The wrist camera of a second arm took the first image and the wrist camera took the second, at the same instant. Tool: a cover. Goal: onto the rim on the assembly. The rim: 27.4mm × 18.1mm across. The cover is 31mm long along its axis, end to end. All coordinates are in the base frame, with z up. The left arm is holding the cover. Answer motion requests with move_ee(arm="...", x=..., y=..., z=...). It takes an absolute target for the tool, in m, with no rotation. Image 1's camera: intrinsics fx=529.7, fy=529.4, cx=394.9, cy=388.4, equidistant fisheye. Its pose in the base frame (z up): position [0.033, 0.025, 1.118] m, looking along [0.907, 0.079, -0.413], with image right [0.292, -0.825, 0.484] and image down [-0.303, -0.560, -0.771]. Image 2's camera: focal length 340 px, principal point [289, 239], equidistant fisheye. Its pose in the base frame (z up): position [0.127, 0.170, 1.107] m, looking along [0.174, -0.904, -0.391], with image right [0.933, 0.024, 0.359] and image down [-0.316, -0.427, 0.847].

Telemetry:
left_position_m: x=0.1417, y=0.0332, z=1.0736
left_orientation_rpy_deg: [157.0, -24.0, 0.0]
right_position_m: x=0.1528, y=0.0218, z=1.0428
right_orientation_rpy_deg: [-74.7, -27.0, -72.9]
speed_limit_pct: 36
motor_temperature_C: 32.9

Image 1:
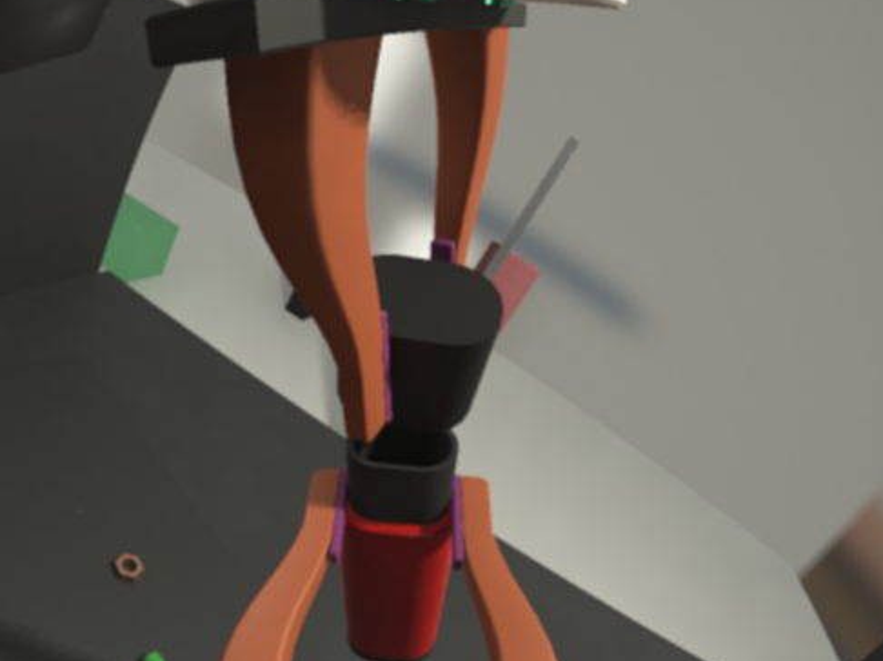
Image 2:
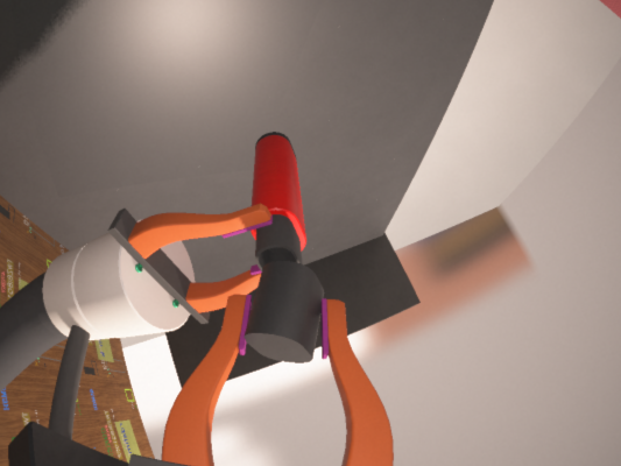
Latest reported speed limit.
36%
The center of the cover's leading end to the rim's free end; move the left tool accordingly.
move_ee(arm="left", x=0.1394, y=0.0266, z=1.0625)
